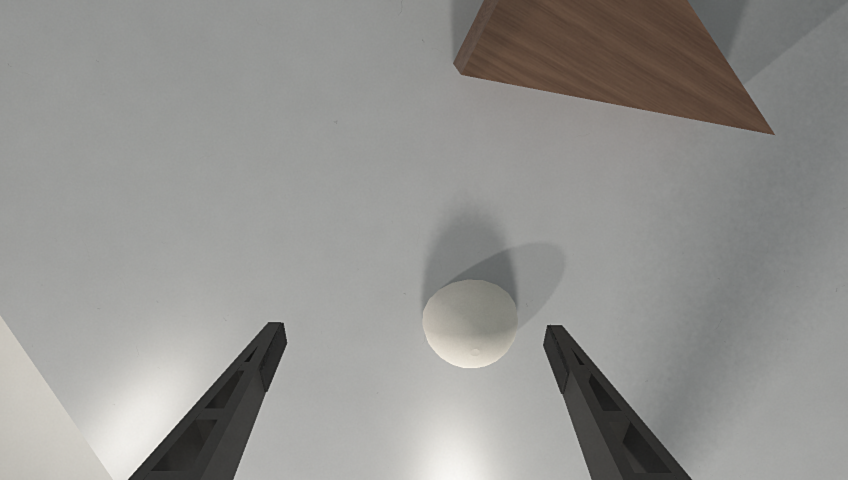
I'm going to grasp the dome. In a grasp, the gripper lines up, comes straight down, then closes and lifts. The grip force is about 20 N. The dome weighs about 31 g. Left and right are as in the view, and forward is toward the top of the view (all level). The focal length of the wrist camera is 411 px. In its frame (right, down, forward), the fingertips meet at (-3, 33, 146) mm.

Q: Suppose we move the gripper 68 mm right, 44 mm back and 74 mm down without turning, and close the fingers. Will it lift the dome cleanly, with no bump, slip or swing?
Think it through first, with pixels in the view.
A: Open fingertips: (457, 302) and (619, 304)
Their height above the table: 14 mm
Way in: a finger hits the dome at (457, 316).
Answer: No

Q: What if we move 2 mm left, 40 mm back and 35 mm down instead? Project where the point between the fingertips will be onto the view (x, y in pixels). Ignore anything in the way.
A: (412, 349)

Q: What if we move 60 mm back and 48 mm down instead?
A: (417, 360)

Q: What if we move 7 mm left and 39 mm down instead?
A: (399, 274)

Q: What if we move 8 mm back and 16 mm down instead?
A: (416, 322)
